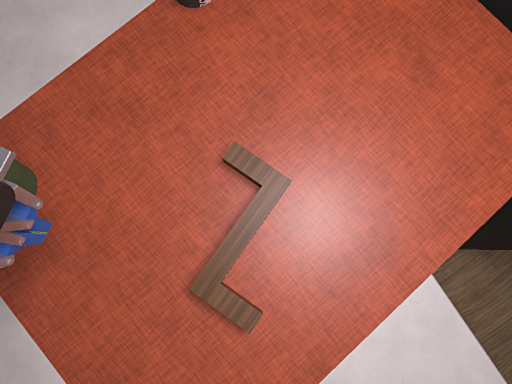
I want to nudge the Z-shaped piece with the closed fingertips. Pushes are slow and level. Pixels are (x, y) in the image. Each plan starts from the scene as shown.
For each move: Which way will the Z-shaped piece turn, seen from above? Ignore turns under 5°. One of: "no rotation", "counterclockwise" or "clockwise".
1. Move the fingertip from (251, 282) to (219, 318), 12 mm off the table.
clockwise
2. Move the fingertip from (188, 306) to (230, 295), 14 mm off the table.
counterclockwise
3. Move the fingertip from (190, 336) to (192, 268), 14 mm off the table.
clockwise
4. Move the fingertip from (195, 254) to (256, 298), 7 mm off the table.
counterclockwise
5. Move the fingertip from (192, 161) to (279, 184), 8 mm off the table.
clockwise
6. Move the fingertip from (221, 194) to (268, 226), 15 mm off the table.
clockwise
